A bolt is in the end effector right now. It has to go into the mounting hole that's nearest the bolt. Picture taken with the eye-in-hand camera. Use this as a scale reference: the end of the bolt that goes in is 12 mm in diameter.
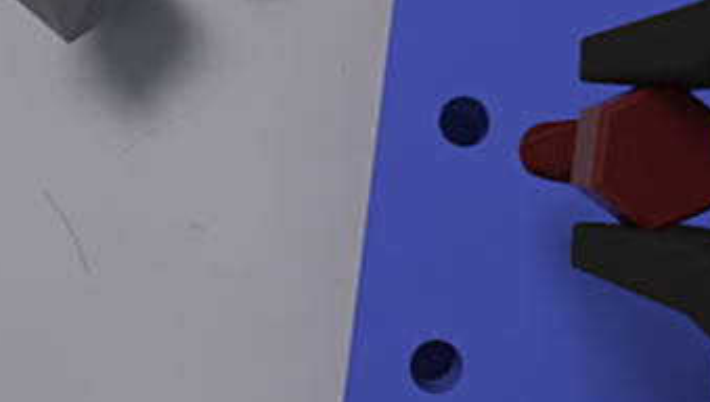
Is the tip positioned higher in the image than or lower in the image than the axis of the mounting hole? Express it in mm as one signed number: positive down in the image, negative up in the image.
+11

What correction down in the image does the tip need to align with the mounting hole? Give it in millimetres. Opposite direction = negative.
-11

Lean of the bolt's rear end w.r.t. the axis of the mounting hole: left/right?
right

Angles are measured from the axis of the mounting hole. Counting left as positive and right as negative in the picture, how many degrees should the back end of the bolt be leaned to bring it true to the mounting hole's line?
3°

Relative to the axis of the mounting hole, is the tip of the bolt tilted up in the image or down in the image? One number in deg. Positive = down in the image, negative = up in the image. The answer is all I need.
-6

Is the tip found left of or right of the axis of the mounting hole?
right

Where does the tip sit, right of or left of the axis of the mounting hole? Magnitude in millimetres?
13 mm right

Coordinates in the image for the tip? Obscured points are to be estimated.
(546, 150)

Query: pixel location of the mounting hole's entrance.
(464, 121)

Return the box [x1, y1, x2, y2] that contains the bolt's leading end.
[518, 122, 573, 179]

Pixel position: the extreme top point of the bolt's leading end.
(546, 122)

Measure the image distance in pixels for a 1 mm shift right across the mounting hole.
4.1

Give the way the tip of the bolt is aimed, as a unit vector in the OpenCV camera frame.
[-0.10, 0.00, 1.00]

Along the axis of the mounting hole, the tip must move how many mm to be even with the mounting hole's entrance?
Unclear from nearly end-on: about 26 to 50 mm. A look from the side would help.
